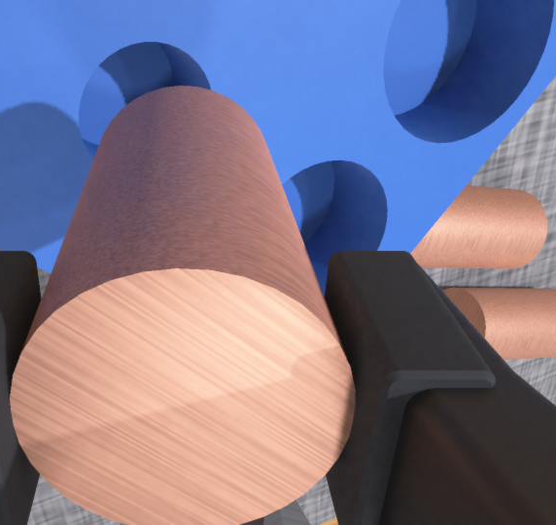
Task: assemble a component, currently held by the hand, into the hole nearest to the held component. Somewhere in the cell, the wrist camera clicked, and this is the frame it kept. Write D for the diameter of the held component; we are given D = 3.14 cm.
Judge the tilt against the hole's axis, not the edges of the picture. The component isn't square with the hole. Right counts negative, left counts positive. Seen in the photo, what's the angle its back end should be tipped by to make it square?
-21°

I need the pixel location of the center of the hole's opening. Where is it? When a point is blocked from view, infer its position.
(148, 115)

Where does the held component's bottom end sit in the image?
(182, 174)

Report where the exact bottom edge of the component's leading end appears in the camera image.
(182, 251)

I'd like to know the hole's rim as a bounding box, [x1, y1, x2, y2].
[78, 41, 213, 181]

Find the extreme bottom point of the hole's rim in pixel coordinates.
(150, 181)

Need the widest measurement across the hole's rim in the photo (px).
143 px

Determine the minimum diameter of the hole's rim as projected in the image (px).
131 px

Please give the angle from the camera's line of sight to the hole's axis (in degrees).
24°

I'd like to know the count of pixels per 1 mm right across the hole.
4.1

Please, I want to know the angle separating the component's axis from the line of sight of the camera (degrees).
21°

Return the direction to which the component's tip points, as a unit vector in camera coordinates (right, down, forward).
[0.00, -0.48, 0.88]

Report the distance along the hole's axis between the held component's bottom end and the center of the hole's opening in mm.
37 mm

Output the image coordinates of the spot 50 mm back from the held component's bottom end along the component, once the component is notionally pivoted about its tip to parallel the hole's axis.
(338, 323)

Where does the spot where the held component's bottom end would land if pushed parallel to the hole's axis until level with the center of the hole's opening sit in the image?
(125, 118)
